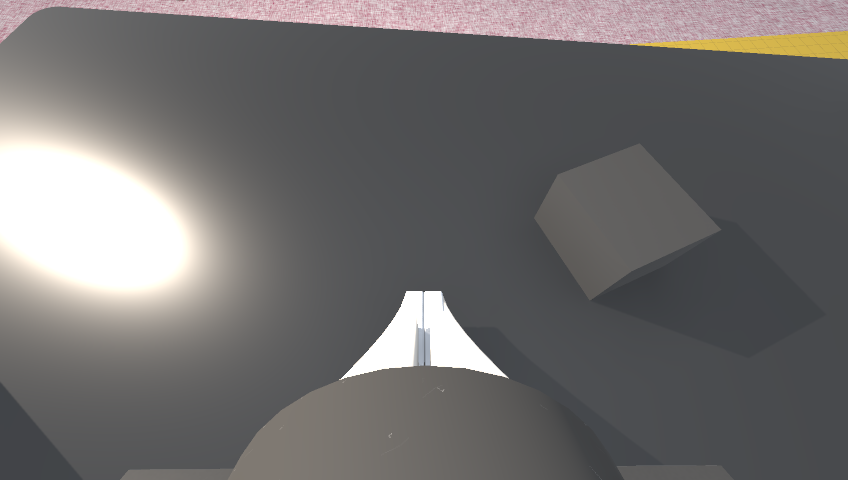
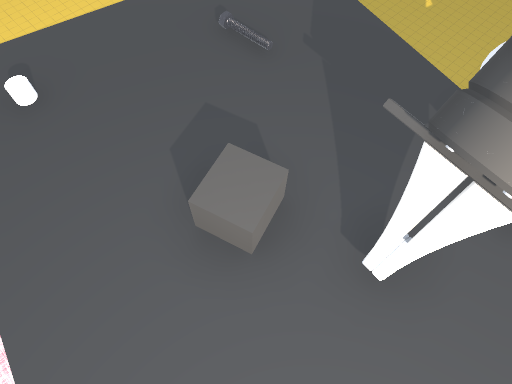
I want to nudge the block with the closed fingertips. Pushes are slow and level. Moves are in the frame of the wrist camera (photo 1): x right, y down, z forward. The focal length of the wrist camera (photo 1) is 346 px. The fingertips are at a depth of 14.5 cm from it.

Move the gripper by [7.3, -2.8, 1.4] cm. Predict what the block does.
It slides along with almost no turn.
